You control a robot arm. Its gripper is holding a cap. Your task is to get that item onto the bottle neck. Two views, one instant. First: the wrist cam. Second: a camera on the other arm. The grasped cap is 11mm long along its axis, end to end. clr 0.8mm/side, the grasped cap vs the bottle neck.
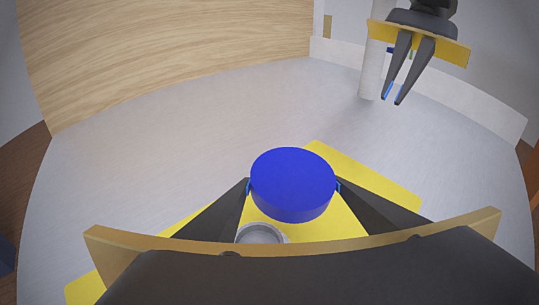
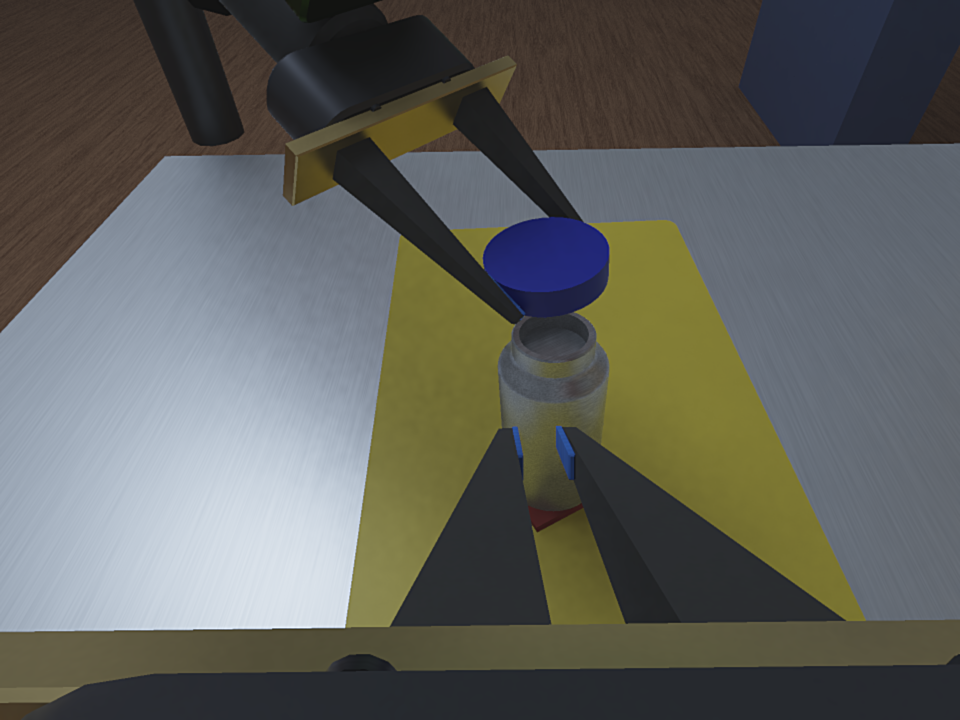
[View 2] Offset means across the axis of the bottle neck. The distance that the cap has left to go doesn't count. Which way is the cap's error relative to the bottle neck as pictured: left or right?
Left
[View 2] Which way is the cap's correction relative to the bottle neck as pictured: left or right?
Right
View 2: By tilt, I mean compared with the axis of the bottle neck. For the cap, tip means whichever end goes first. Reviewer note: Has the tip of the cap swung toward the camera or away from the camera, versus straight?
The tip has swung 4° away from the camera.
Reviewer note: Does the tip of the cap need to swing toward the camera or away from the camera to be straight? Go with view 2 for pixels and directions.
The tip needs to swing 4° toward the camera.
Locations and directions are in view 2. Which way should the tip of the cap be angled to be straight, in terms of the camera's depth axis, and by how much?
Toward the camera, 4°
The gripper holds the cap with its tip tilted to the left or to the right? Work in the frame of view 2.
The tip is tilted to the right.
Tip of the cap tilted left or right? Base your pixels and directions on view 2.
Right
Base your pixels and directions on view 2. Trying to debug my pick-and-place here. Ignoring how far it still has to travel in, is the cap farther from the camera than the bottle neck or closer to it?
Closer
